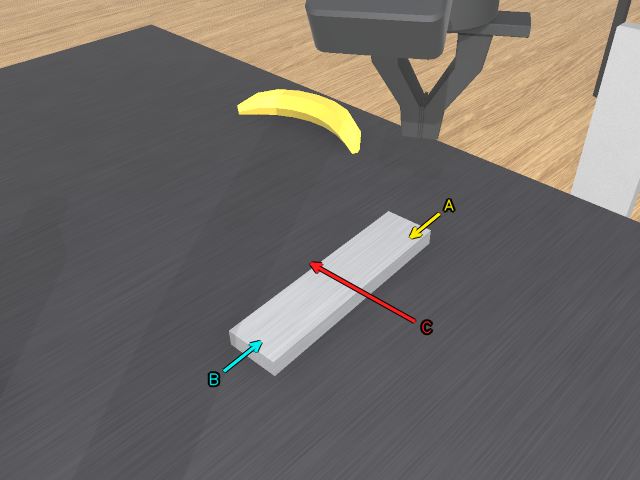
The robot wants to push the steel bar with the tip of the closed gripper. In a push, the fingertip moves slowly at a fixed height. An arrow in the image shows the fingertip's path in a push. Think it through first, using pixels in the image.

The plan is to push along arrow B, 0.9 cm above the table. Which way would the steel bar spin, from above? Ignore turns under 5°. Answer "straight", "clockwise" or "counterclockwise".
Center of mass: (339, 282)
Path: (224, 370) to (259, 342)
Looking along the push, its line passes 0.1 cm left of the center of mass.
That leaves almost no lever to turn it.
Answer: straight
